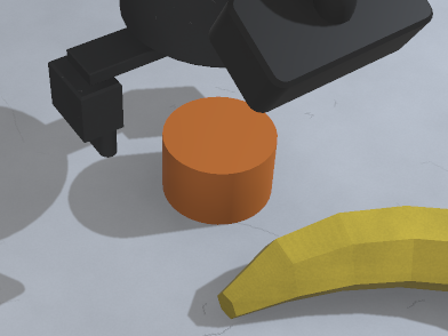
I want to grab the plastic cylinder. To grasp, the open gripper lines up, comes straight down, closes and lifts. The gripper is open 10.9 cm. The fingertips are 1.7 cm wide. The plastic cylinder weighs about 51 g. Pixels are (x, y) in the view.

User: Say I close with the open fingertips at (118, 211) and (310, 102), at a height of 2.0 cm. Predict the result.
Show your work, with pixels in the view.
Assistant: Way in: clear.
The fingers overlap it by 1.1 cm from their tips.
Width at the pads: 4.7 cm
Once gripped, the pads press on it head-on.
Weight: about 51 g
Center of mass: (218, 159), 0.1 cm horizontally from the middle of where it's gripped
The pads can hold that.
Answer: It's held firmly, and lifts cleanly.
